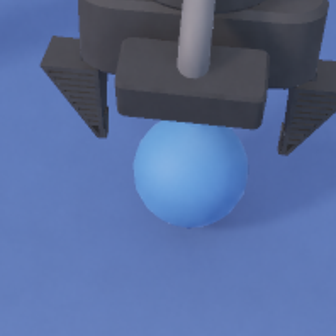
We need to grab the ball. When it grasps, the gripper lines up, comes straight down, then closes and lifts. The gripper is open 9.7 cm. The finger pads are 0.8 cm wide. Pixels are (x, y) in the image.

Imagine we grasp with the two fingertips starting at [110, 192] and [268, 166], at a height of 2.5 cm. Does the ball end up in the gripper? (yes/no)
yes
